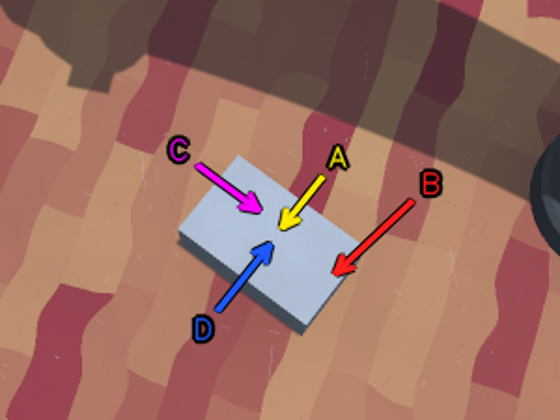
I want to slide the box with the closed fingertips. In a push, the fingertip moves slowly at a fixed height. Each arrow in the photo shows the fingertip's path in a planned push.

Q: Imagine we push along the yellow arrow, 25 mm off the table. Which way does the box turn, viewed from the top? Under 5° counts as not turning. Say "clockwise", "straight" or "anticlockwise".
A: straight
